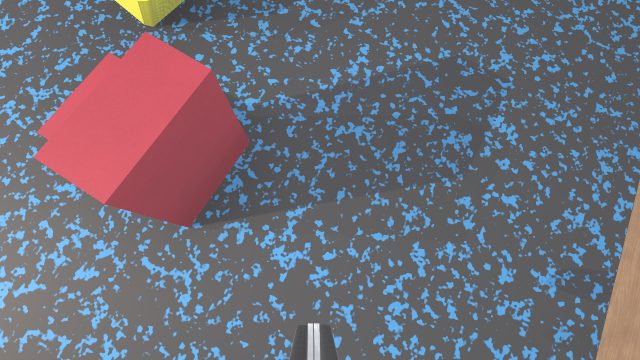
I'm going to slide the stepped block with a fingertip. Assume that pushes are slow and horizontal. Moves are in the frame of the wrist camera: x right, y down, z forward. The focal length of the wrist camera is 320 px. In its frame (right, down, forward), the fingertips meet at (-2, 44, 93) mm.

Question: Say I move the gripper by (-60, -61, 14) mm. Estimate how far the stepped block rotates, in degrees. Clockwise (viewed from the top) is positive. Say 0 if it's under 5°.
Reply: 0
